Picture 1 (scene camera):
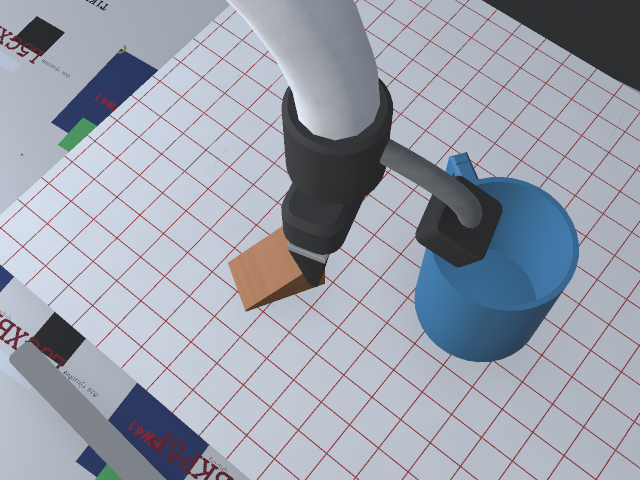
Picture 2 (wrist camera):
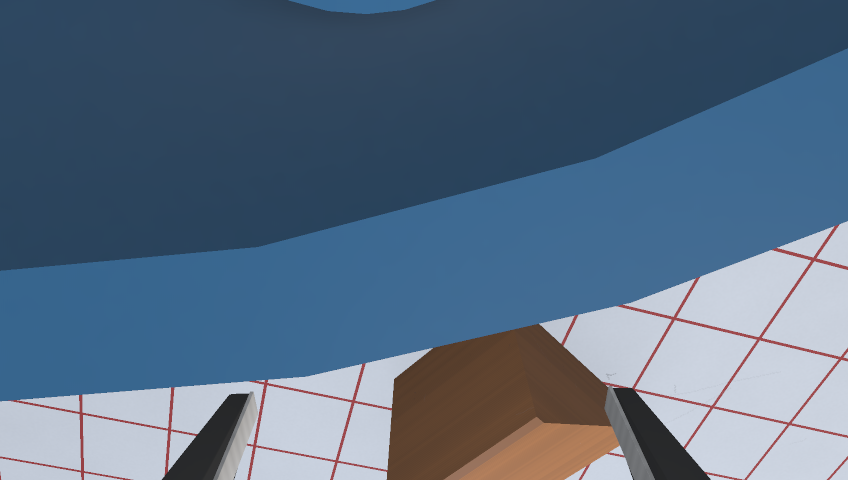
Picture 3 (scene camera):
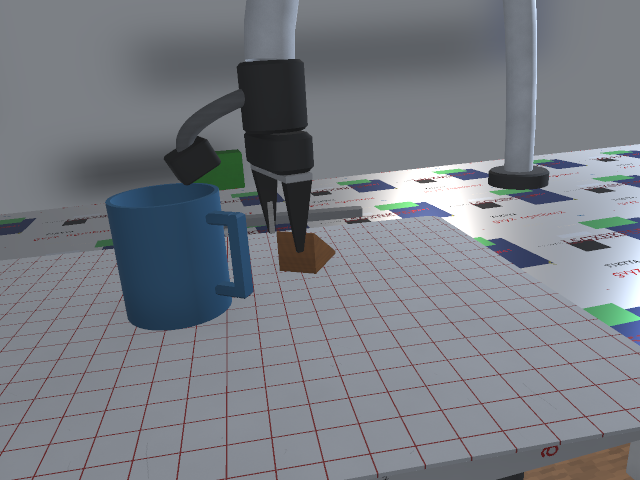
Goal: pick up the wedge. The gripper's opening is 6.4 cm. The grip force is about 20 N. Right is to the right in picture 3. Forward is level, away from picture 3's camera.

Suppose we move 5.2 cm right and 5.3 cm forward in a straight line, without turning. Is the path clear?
Yes
